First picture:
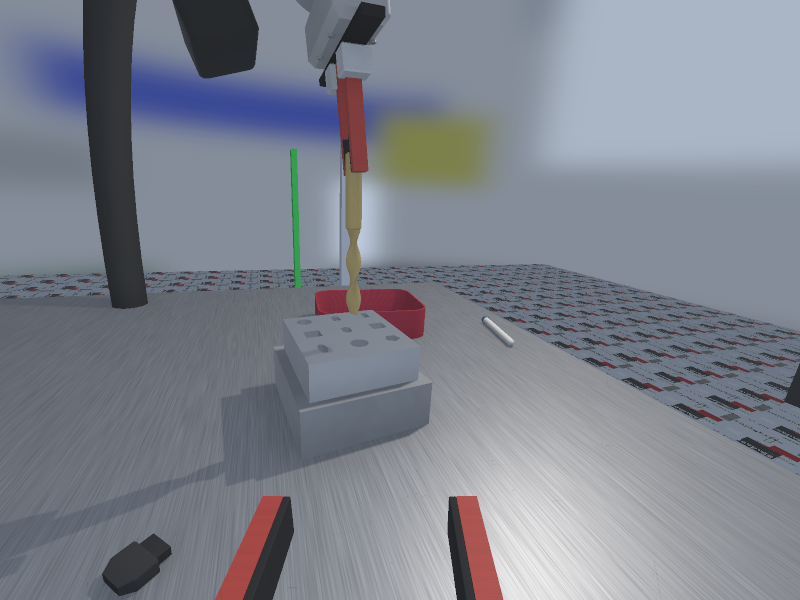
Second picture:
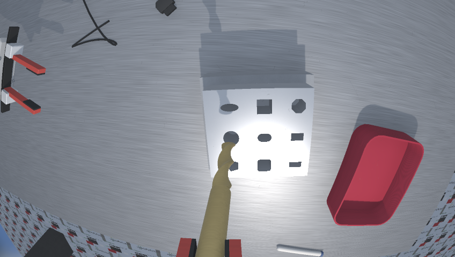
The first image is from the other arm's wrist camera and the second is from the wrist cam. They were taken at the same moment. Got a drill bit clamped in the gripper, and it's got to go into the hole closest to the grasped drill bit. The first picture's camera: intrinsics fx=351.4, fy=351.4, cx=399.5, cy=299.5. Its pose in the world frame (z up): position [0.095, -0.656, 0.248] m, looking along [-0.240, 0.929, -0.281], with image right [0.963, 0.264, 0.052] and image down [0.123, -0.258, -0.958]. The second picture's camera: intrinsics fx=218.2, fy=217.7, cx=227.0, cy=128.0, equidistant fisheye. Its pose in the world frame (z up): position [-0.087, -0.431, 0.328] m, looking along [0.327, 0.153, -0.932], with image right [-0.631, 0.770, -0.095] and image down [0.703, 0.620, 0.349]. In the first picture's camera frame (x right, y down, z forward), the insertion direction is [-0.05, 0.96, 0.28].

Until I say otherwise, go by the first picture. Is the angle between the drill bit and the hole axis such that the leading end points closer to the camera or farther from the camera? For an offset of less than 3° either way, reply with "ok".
ok
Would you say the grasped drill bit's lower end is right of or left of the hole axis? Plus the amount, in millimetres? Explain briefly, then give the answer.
Leading end at [353, 312], hole at [359, 342]
Gap along the axis ≈ 28.7 mm
Pushed straight in, it lands at [352, 343]
Its miss has a component of 6.5 px left
Scale that way ≈ 1.15 px/mm
Offset = 6.5 / 1.15 = 5.7 mm
Answer: 5.7 mm left
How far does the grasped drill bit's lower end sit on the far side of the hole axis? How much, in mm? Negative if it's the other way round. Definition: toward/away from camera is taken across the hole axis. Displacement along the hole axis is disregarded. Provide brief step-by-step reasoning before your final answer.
The first picture: leading end at [353, 312], hole at [359, 342]
The second picture: leading end at [228, 144], hole at [231, 138]
Let g be the gap along the axis, d the offset away from the first picture's camera, and s the offset to the right in the first picture
s ≈ -5.7 mm
In the first picture it looks 25.6 mm out along the axis: 0.92 g + 0.4 d = 25.6
In the second picture it looks -1.1 mm across the axis (right is positive): 0.99 d - 0.13 s = -1.1
Solving: g = 28.6 mm, d = -1.9 mm
Answer: -1.9
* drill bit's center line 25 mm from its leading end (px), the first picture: [353, 284]
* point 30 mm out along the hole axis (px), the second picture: [228, 151]
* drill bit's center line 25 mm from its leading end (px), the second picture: [226, 157]
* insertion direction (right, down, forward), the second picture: [0.10, -0.35, 0.93]
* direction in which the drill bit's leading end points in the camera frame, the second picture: [0.07, -0.35, 0.94]
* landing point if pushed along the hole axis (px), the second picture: [231, 133]
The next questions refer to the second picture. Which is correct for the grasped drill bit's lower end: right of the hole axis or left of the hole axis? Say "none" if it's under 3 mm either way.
none
